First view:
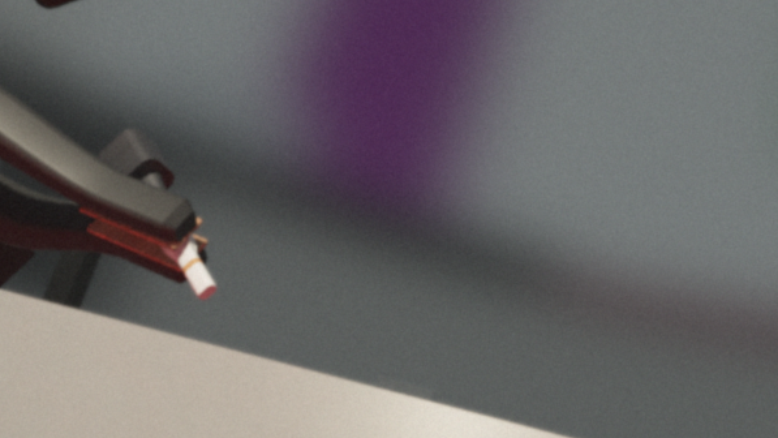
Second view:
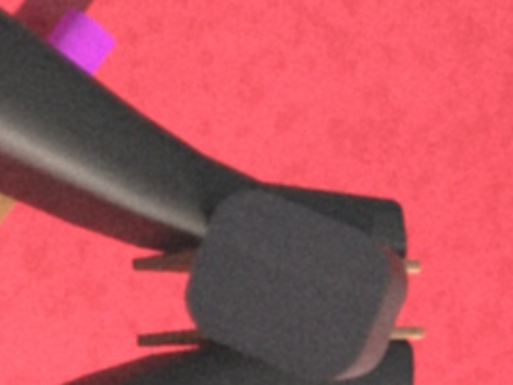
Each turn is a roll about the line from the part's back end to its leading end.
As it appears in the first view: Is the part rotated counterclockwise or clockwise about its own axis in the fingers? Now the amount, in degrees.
Counterclockwise, 26.3°
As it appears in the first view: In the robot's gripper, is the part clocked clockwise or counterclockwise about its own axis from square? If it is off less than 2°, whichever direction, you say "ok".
Counterclockwise
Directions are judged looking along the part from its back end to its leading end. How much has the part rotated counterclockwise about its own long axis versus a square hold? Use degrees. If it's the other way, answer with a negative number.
-26.3
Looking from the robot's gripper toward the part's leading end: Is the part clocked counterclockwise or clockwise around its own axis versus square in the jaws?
Clockwise
